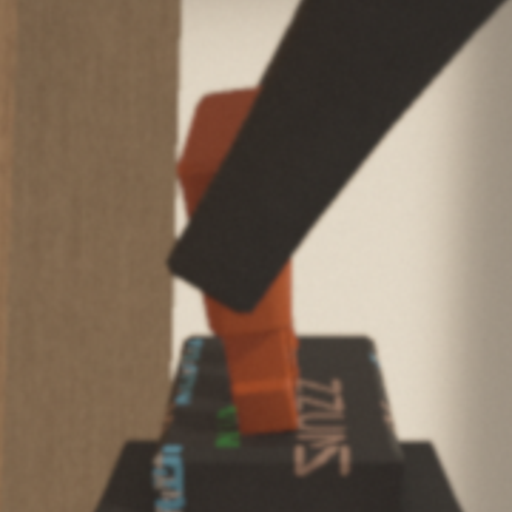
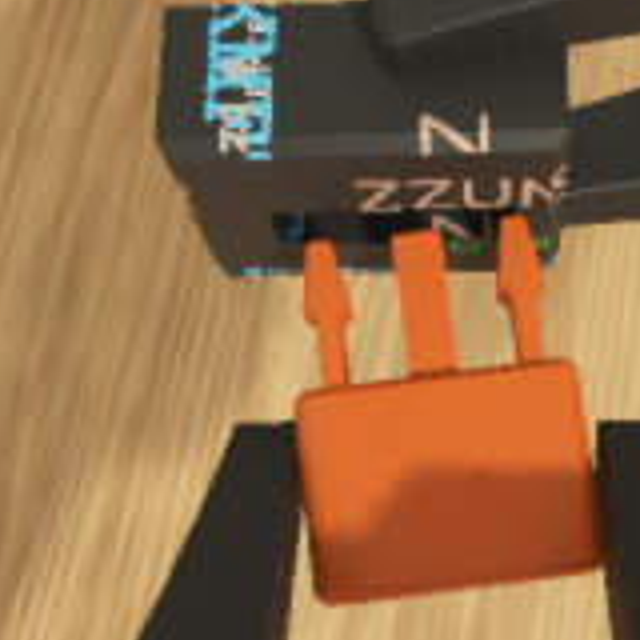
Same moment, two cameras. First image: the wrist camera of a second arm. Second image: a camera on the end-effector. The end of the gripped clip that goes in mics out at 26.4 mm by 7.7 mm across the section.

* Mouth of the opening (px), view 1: (267, 389)
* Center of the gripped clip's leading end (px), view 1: (270, 384)
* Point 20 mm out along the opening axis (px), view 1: (266, 258)
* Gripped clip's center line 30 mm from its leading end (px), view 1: (238, 185)
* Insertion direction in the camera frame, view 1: [0.00, 0.90, 0.44]
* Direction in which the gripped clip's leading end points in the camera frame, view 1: [0.13, 0.83, 0.54]
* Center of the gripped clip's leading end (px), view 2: (416, 240)
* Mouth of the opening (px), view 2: (394, 226)
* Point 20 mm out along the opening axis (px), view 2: (393, 396)
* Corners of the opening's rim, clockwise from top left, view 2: (267, 212), (517, 206), (516, 240), (279, 245)
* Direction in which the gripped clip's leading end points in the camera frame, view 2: [-0.13, -0.97, 0.21]
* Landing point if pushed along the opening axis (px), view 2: (416, 224)
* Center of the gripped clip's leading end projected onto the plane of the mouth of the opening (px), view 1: (270, 397)
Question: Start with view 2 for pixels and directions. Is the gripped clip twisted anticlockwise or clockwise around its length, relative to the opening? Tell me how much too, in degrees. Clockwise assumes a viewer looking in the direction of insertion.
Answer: Clockwise, 1 degree
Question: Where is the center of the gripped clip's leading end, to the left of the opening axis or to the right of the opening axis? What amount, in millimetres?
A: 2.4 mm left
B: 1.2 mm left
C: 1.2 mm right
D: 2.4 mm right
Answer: D
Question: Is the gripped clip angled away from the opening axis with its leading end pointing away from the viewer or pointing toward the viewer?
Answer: Toward
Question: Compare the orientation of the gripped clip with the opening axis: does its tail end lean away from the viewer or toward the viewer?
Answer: Away
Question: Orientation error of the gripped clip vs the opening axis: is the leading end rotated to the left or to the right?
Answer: Left
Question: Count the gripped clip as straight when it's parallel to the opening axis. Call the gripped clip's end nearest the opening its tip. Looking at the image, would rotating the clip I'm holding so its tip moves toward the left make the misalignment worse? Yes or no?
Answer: Yes
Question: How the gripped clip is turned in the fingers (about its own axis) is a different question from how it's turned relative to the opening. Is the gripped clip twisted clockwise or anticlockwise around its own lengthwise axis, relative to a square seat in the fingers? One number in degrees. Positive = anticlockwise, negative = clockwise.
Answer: 1
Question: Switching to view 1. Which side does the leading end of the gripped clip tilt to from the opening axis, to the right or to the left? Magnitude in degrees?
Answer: Right, 8 degrees
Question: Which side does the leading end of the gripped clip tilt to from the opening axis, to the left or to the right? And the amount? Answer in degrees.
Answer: Right, 8 degrees
